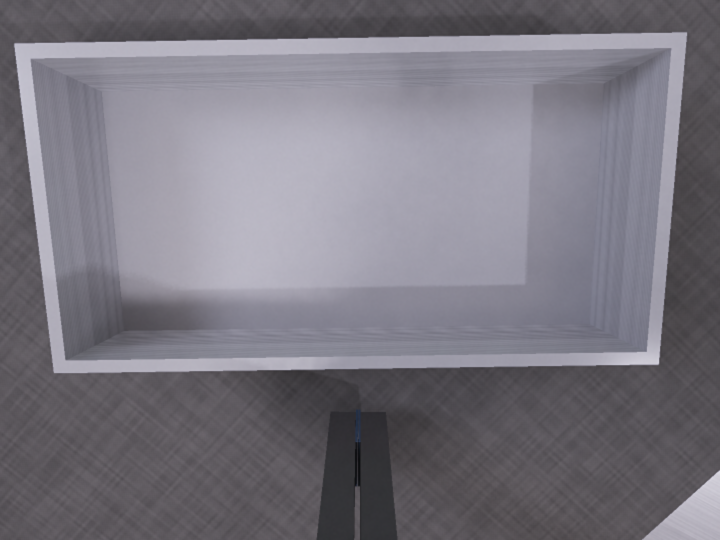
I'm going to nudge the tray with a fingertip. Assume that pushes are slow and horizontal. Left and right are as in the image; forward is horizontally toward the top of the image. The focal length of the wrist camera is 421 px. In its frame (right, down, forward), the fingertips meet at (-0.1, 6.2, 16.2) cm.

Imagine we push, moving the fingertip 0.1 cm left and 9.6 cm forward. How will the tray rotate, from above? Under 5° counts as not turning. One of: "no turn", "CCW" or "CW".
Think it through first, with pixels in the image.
The push goes from (358, 430) to (355, 177).
In the image, it goes mostly up.
The center of mass is at (354, 212).
The push's line passes through the center of mass.
Pushing up, through the center of mass, slides it with almost no turn.
Answer: no turn
